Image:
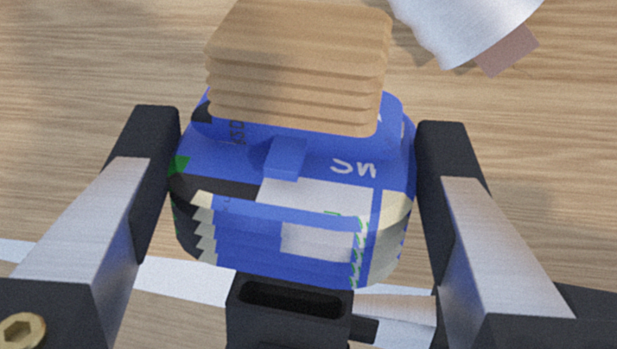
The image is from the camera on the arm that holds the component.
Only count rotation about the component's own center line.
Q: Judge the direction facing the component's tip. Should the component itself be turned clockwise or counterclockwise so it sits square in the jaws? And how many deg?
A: Clockwise, 9°
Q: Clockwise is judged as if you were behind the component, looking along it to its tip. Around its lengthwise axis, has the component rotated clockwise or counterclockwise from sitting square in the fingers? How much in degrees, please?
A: Clockwise, 9°
